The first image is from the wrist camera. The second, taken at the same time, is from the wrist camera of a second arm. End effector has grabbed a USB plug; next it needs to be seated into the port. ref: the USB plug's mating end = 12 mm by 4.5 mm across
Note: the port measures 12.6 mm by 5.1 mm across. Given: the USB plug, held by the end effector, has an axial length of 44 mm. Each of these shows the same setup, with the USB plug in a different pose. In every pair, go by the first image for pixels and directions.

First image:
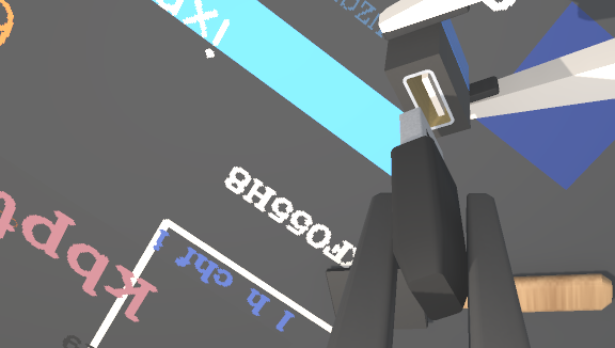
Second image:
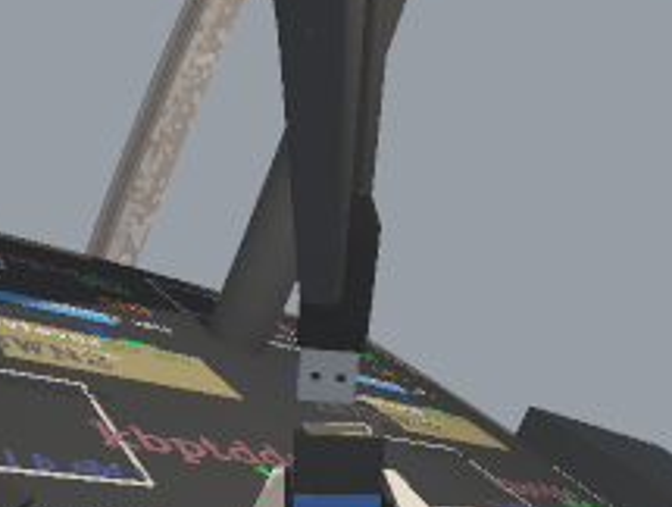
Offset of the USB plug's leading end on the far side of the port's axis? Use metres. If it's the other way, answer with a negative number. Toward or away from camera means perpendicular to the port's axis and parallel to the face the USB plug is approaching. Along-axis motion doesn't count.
0.0038
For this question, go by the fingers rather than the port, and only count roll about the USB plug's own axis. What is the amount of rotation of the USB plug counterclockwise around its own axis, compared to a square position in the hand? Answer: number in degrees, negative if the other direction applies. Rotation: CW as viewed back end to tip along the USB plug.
22
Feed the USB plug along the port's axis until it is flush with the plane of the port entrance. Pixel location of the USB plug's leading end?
(422, 116)
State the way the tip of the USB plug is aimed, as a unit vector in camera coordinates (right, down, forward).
[-0.08, -0.67, 0.74]
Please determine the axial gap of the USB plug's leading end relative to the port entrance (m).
0.0058 m

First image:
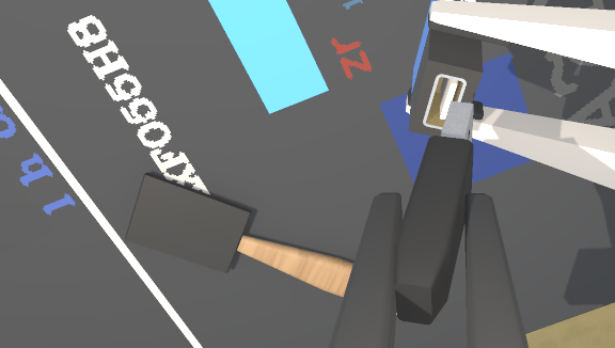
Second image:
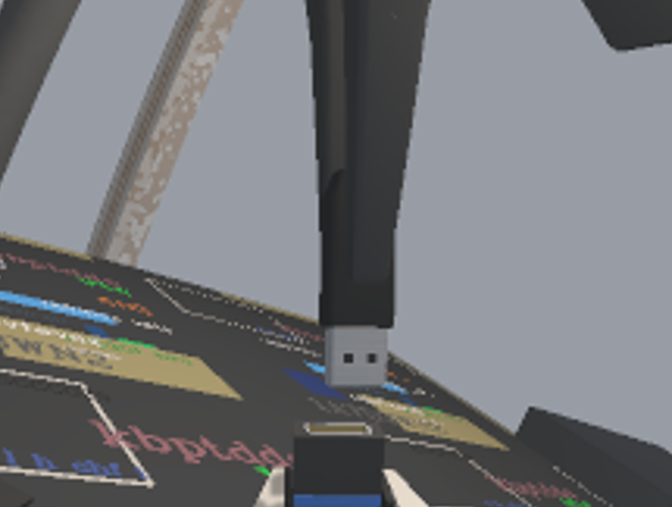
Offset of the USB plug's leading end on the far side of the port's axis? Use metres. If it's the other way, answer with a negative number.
-0.0021
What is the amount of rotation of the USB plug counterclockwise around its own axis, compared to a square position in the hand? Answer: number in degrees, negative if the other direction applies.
0
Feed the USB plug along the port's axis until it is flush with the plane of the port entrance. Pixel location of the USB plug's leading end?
(461, 95)
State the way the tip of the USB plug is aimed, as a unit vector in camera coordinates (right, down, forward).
[0.18, -0.73, 0.66]
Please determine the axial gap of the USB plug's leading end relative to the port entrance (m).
0.0102 m
